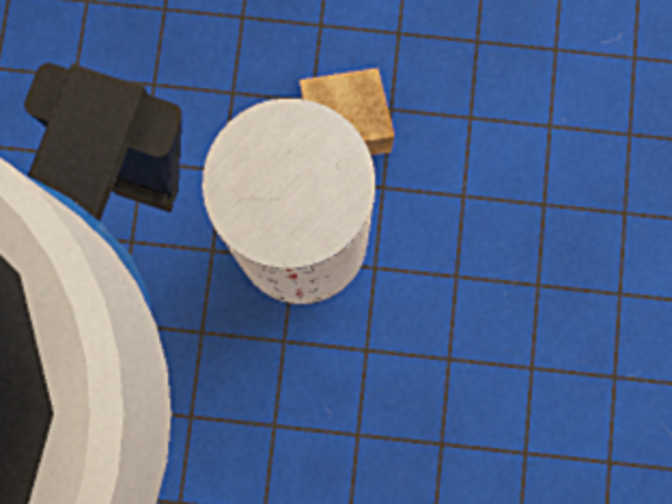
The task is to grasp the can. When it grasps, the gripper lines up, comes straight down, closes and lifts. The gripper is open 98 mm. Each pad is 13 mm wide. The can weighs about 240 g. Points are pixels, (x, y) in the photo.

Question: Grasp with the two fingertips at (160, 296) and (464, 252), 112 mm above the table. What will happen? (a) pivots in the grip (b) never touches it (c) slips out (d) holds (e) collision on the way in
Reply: c
